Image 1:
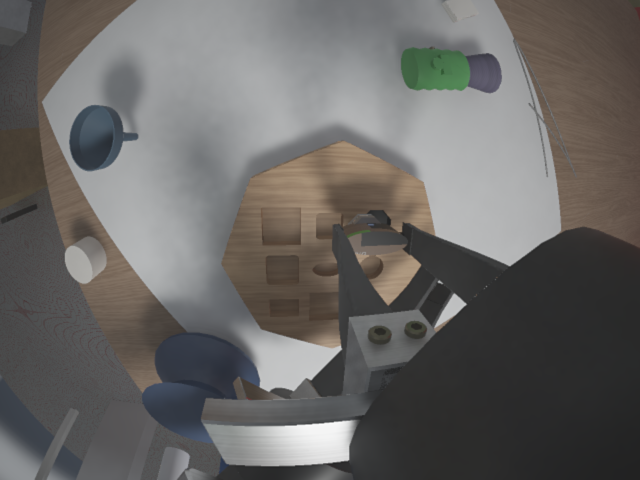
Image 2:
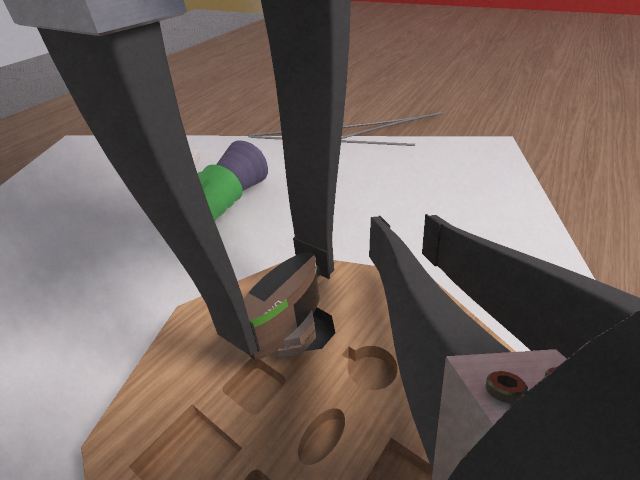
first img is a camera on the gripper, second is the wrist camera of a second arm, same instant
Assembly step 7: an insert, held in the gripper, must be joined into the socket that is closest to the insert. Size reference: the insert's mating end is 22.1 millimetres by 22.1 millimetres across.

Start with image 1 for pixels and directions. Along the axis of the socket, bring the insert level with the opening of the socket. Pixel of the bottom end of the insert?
(360, 226)
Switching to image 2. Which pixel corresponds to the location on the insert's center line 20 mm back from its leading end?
(282, 302)
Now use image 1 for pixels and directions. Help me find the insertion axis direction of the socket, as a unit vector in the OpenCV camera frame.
[-0.11, -0.34, 0.93]
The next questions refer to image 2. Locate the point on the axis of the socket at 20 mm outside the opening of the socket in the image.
(304, 297)
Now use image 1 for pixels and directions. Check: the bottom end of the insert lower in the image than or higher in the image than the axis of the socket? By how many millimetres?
0.3 mm higher
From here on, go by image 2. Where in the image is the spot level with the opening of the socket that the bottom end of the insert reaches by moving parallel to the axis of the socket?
(290, 345)
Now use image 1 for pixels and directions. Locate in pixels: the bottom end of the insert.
(363, 229)
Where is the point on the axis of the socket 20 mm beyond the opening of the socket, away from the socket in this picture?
(384, 235)
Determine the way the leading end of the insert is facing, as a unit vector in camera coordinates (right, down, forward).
[-0.11, -0.31, 0.94]
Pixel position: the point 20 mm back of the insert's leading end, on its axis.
(371, 238)
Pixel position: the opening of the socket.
(375, 226)
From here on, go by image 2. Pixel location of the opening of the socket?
(307, 327)
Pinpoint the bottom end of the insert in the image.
(288, 335)
